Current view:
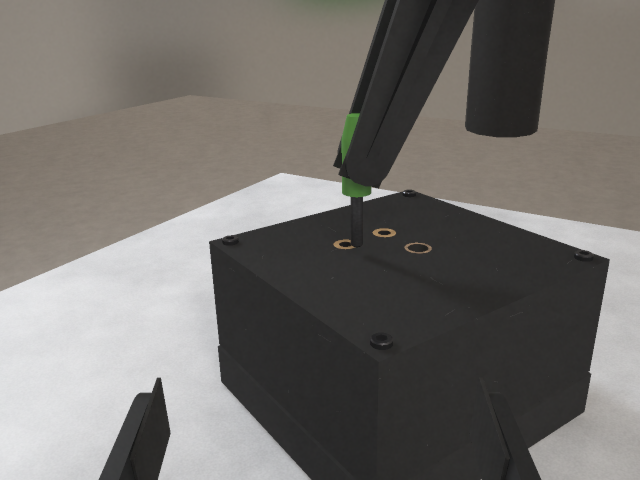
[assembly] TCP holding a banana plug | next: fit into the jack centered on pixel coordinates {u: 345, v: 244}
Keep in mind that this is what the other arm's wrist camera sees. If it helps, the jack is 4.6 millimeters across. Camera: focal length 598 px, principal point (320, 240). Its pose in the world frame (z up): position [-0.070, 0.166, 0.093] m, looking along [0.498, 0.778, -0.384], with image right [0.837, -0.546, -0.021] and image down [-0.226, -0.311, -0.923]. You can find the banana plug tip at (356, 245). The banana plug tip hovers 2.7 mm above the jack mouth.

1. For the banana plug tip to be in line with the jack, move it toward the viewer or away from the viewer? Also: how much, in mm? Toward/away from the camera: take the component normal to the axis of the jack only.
7 mm away
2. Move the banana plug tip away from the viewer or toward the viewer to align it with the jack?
Away
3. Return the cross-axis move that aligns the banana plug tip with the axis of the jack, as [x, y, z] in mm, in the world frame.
[1.3, 8.0, 0.0]
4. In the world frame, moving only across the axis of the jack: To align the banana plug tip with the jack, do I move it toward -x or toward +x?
+x
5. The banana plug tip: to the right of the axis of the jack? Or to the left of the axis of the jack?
Right
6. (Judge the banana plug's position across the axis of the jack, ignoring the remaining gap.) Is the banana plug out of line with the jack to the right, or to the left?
right
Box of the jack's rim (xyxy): [338, 241, 352, 247]
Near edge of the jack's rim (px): (345, 247)
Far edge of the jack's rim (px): (345, 241)
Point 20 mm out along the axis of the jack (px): (345, 187)
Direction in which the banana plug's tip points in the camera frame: [0.02, 0.92, 0.38]
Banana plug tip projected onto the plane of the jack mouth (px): (356, 253)
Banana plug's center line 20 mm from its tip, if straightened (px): (357, 186)
